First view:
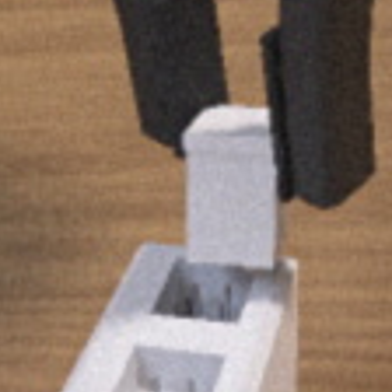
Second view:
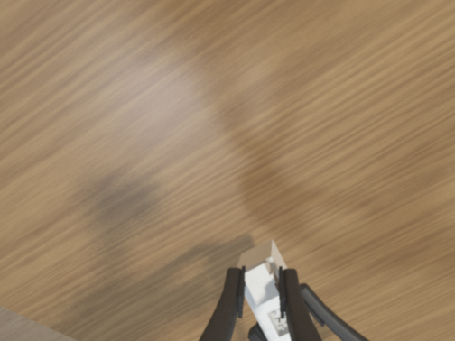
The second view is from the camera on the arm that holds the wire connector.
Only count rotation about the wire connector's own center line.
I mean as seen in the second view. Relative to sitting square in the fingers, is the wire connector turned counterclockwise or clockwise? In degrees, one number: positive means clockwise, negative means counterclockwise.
-29

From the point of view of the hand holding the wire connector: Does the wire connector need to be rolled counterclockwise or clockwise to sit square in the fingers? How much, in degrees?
29° clockwise

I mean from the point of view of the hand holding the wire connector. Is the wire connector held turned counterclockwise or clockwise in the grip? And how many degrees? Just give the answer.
29° counterclockwise
